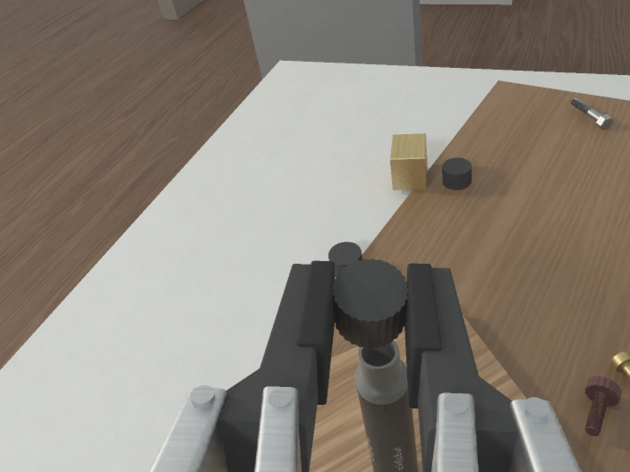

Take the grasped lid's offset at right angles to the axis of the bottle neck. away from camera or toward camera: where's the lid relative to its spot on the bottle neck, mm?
toward camera, 10.2 mm
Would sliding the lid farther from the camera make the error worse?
No
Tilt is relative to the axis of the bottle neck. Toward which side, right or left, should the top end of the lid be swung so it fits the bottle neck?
left
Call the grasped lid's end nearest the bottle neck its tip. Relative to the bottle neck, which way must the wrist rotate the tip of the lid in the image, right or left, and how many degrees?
Right, 5.5 degrees
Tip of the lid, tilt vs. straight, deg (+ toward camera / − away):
-8.0°
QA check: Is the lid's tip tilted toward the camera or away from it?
The tip is tilted 8.0° away from the camera.
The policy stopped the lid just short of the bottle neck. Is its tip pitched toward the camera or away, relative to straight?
Its tip is pitched away from the camera.
